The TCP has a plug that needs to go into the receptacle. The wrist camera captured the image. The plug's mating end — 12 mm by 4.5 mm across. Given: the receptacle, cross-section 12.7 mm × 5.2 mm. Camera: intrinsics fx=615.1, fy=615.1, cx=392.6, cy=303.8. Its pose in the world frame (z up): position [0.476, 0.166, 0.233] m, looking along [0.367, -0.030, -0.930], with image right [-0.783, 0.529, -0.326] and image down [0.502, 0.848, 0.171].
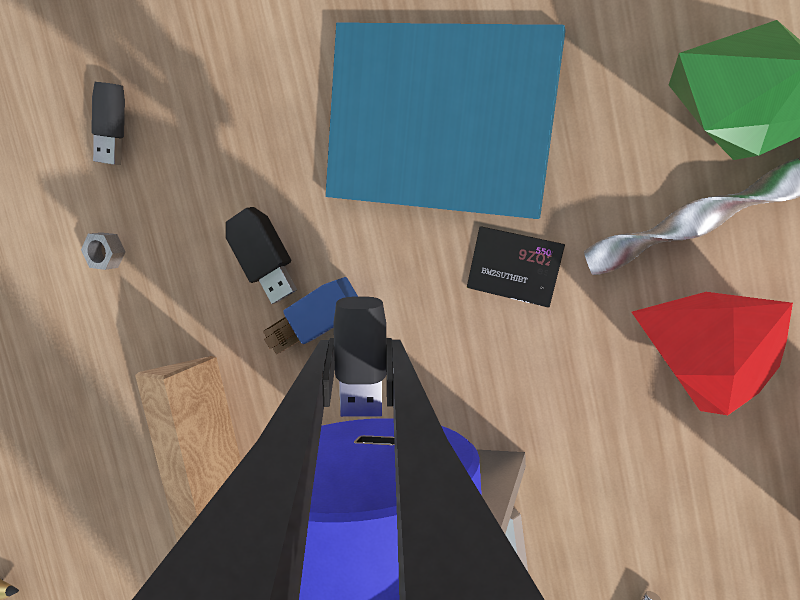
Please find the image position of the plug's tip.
(361, 412)
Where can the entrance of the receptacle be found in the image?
(377, 440)
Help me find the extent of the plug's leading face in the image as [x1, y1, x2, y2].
[340, 408, 382, 417]
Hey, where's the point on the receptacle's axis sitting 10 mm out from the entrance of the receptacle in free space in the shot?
(374, 409)
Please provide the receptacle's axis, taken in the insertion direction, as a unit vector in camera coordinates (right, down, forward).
[0.08, 0.98, 0.15]
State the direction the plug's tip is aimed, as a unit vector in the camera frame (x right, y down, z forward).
[0.00, 0.92, 0.38]
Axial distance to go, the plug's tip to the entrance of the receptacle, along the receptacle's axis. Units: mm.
13.7 mm
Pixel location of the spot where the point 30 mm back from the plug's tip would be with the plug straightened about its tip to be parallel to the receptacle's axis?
(352, 310)
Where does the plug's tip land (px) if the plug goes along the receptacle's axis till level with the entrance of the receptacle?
(365, 457)
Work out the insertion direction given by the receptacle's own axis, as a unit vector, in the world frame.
[0.49, 0.87, 0.00]
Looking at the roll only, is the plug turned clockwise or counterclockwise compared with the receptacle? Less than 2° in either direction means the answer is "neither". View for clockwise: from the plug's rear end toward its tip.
counterclockwise
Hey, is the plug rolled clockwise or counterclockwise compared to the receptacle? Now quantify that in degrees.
counterclockwise, 19.8°
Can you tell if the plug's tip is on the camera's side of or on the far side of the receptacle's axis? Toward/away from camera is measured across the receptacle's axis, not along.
camera's side
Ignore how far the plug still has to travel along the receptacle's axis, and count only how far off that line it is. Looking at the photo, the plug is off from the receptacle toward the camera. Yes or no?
Yes
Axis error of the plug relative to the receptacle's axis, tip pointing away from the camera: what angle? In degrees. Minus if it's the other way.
+13.8
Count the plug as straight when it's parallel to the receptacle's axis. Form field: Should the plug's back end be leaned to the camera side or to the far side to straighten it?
The back end should be leaned 13.8° to the far side.
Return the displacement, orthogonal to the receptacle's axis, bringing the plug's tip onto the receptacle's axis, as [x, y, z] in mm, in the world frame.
[1.0, -0.6, -13.3]
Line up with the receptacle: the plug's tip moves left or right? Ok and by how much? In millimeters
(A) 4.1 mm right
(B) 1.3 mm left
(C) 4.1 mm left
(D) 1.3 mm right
A
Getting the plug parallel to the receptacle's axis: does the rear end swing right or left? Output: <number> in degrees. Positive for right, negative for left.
-3.7
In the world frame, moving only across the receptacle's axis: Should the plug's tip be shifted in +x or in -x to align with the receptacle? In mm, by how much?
+x, 1.0 mm
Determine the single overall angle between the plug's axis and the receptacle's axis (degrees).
14.3°
